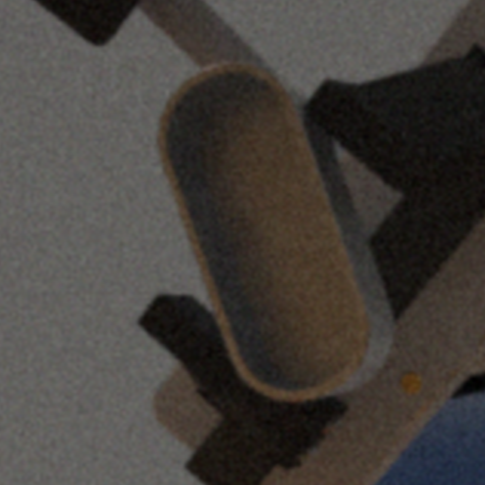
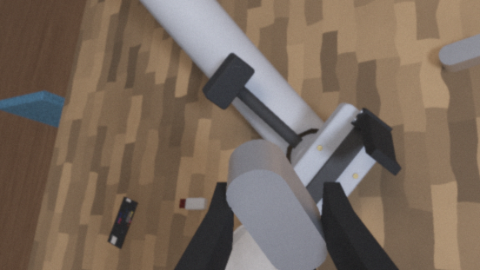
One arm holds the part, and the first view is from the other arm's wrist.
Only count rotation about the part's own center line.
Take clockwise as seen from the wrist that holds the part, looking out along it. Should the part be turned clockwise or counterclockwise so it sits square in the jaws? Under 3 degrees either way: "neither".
clockwise
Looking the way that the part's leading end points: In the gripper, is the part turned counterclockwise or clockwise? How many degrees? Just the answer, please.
29 degrees counterclockwise
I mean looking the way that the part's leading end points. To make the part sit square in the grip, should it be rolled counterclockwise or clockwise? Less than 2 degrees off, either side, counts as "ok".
clockwise
